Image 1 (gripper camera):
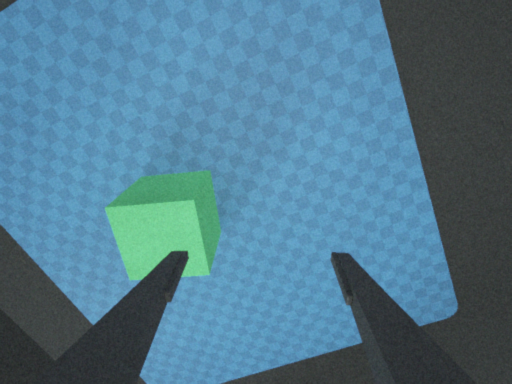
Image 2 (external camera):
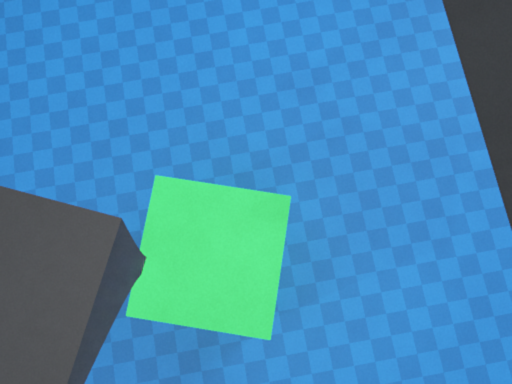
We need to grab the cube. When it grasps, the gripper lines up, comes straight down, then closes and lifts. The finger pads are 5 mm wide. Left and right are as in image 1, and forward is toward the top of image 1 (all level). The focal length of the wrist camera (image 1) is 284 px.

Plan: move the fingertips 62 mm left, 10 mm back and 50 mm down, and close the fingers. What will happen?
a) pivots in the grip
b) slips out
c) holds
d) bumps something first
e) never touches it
c

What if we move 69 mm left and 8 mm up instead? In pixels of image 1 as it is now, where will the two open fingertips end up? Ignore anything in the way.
(44, 261) and (189, 263)

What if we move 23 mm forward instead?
(184, 213) and (335, 214)
